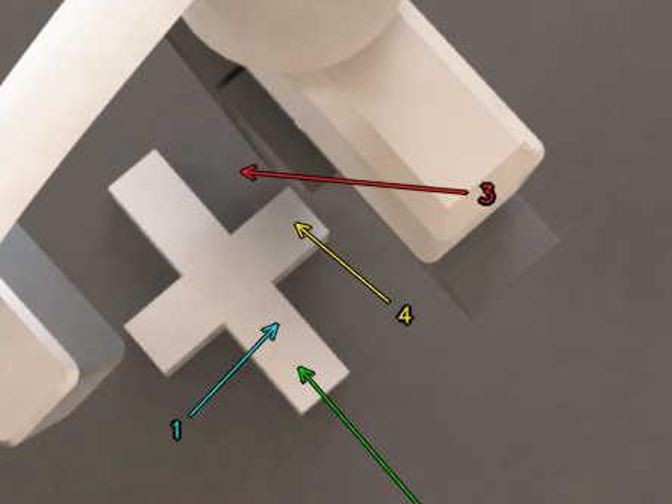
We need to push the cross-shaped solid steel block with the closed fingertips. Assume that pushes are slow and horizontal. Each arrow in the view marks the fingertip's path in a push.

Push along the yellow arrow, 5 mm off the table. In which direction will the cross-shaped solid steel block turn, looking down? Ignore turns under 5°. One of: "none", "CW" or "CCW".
CCW
